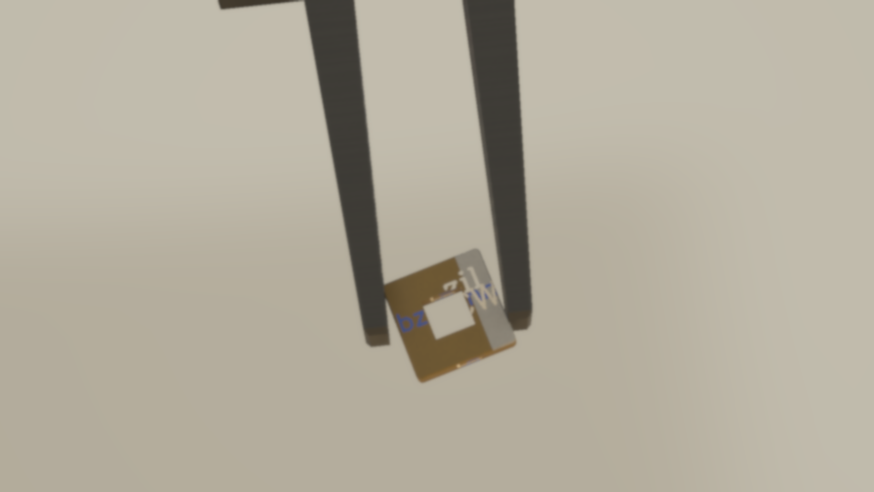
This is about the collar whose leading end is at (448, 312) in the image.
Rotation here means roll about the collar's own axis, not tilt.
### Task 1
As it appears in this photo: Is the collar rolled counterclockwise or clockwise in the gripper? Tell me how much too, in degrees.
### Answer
15 degrees counterclockwise
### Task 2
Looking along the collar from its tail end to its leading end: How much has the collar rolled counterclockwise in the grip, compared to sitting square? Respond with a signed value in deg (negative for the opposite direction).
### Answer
-15
